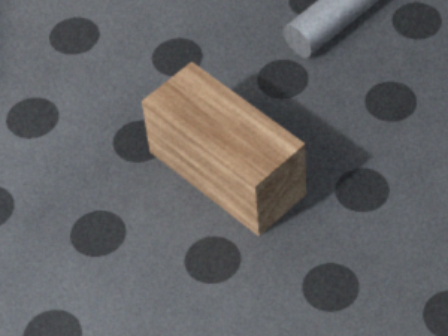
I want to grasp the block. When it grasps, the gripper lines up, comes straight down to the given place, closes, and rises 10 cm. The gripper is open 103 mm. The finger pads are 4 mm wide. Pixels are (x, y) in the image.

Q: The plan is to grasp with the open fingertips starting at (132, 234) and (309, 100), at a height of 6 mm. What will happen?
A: It's held firmly, and lifts cleanly.
